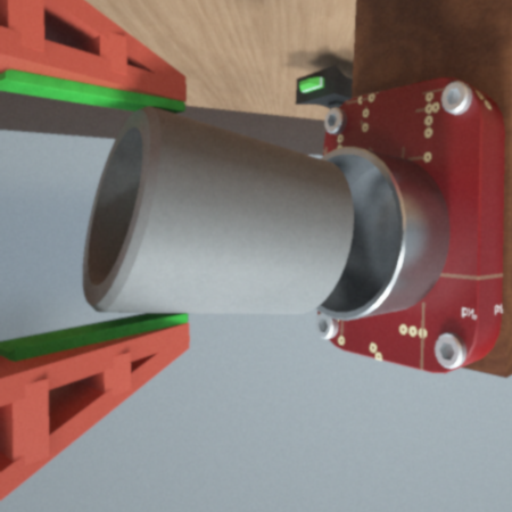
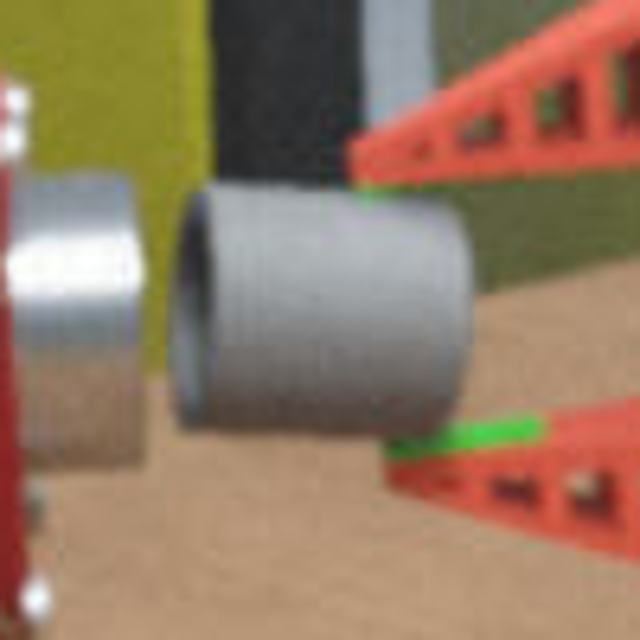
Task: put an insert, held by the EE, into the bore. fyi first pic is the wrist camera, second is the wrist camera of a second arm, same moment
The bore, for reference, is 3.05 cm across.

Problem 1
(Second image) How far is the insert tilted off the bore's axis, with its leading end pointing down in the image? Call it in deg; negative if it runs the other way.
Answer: -6

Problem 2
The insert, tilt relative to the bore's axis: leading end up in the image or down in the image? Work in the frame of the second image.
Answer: up

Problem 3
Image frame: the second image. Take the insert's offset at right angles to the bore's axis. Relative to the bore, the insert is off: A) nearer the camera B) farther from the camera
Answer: B

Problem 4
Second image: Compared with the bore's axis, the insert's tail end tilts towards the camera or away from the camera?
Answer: away

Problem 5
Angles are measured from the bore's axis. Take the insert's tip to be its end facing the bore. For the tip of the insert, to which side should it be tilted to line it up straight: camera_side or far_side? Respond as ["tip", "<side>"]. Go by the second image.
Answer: ["tip", "far_side"]

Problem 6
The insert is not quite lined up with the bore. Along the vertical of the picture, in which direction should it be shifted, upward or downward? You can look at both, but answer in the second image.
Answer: Downward

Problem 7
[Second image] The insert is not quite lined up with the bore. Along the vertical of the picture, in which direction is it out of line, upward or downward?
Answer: Upward
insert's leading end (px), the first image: (305, 234)
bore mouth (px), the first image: (339, 232)
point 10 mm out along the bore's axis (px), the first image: (294, 230)
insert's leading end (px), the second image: (190, 310)
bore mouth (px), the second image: (137, 321)
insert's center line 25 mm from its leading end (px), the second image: (404, 319)
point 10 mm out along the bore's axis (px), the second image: (226, 317)
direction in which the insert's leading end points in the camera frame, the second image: [-0.97, -0.08, -0.23]
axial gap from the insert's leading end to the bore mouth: 6.2 mm
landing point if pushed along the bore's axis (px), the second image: (136, 312)
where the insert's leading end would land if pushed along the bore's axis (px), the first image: (332, 235)

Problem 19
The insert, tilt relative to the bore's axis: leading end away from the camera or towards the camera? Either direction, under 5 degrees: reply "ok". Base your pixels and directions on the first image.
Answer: towards

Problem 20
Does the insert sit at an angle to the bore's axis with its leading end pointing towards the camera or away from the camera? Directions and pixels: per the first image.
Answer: towards
